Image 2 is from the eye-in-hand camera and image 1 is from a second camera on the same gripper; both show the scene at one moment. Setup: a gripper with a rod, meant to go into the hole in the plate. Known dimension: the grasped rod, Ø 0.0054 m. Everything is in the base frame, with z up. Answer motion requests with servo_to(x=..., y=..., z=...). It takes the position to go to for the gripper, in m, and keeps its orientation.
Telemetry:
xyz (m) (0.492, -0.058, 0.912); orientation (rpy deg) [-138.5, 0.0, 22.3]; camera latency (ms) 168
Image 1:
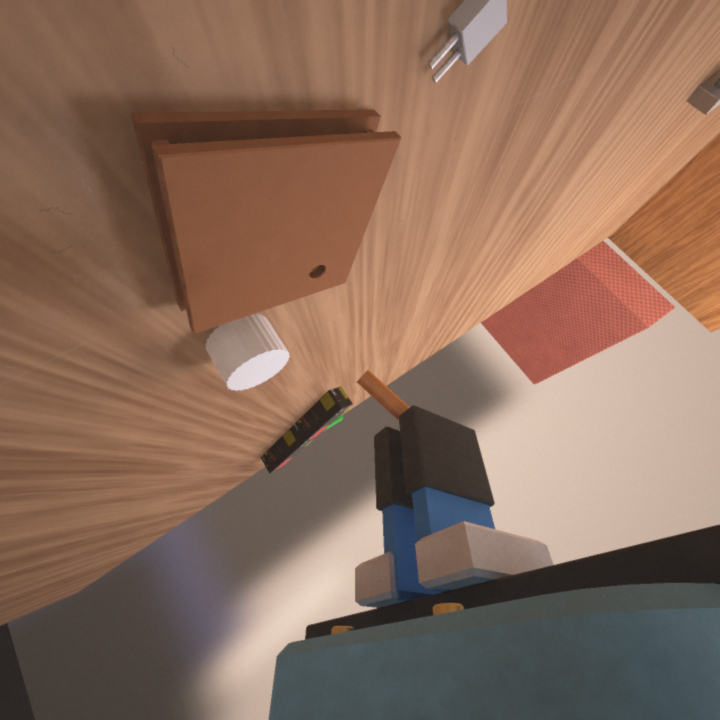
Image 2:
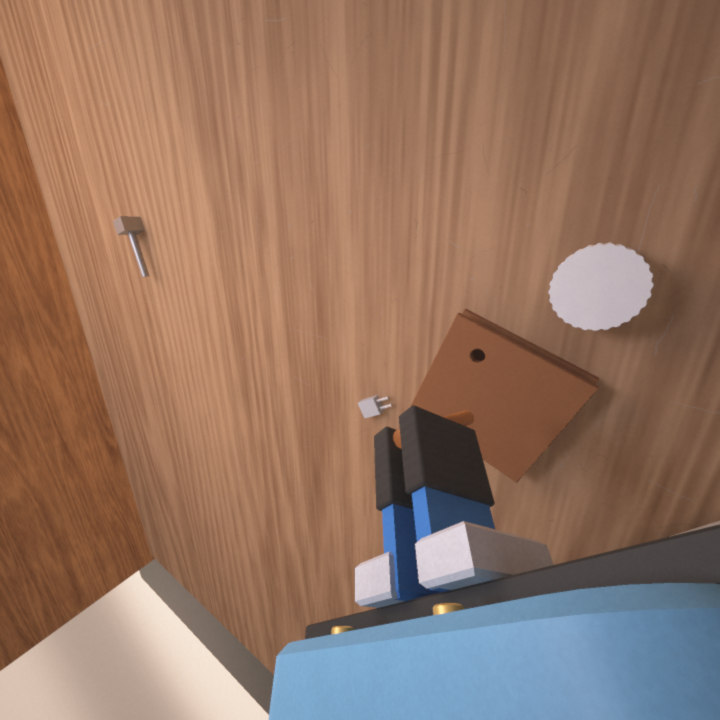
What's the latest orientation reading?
[-138.5, 0.0, 22.3]
